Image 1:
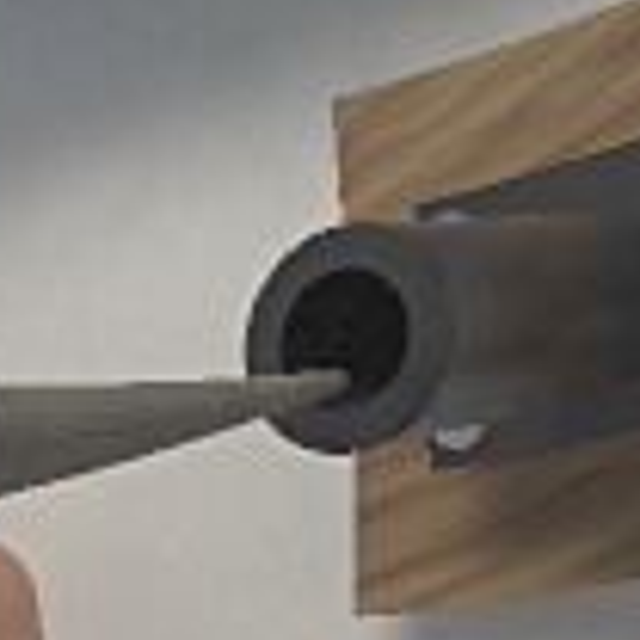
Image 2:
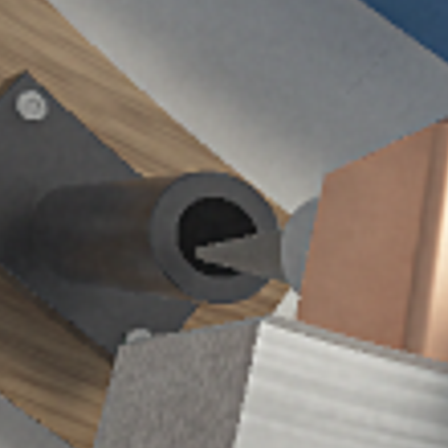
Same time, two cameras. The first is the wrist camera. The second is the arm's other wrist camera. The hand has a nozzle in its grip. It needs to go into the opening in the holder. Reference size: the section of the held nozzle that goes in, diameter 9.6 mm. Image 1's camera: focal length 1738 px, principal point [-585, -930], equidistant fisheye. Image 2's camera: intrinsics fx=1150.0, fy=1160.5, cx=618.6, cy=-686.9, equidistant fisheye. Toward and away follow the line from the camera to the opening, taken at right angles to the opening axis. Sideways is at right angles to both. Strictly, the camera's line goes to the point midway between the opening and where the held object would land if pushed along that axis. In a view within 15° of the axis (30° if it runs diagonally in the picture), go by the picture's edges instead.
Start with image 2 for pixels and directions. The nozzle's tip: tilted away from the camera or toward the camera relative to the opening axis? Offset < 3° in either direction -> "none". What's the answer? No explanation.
Away
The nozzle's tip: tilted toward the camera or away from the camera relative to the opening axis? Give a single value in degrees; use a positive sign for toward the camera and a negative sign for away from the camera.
-4
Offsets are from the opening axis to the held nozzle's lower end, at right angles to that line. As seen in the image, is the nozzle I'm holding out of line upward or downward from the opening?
downward
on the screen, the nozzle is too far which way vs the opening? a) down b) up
a
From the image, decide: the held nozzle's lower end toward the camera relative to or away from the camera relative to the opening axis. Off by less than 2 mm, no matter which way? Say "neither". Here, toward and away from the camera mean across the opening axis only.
Toward
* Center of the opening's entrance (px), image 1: [343, 339]
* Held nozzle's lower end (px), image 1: [338, 381]
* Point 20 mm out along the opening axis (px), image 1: [214, 350]
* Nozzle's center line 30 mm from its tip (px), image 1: [115, 424]
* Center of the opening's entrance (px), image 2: [217, 237]
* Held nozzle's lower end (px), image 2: [201, 253]
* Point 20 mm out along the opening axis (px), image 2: [274, 236]
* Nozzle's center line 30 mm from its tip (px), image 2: [274, 255]
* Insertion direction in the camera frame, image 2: [-0.63, 0.61, 0.47]
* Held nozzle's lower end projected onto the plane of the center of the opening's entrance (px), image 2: [200, 253]
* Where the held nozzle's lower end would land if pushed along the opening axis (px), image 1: [339, 381]
